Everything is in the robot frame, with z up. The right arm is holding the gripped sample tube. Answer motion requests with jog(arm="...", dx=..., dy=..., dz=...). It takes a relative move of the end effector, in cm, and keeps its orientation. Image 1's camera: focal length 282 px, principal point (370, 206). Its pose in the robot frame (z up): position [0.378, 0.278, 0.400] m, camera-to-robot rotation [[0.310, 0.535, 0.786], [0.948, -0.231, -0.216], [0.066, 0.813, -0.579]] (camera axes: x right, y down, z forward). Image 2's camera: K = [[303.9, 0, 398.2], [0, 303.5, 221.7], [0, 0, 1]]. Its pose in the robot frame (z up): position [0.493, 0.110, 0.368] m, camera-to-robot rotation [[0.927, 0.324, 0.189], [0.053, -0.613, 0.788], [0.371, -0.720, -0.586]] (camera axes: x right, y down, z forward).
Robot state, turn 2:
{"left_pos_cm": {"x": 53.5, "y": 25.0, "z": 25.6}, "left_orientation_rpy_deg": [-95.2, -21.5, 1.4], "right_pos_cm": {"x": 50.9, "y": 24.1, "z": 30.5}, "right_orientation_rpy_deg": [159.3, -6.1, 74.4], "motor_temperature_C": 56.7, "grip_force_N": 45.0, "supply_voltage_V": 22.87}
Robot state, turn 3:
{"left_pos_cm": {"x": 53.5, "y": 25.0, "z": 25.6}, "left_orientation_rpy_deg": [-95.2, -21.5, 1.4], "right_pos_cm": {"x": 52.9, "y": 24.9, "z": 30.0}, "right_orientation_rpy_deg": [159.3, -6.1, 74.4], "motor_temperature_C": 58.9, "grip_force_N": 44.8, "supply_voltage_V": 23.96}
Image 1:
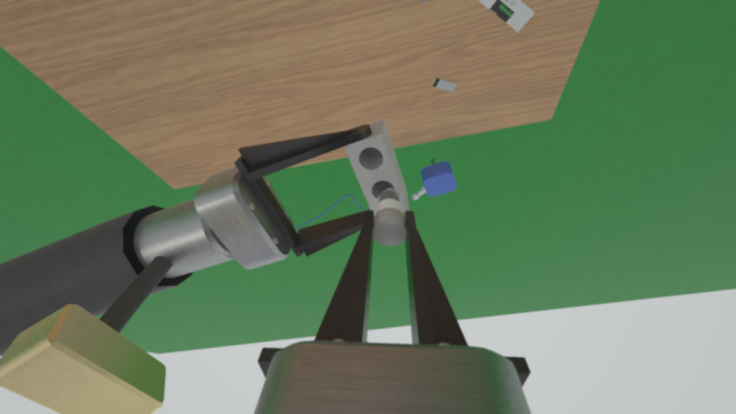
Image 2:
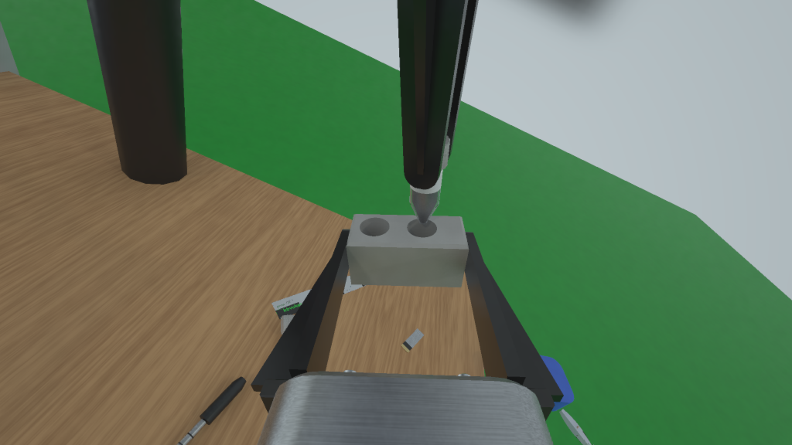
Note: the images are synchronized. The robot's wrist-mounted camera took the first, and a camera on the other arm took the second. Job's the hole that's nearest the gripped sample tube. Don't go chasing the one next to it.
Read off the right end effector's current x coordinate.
52.9
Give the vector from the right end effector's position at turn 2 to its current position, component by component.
{"x": 2.0, "y": 0.8, "z": -0.5}
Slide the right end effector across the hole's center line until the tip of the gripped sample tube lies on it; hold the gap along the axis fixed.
jog(arm="right", dx=-0.1, dy=-0.5, dz=0.0)
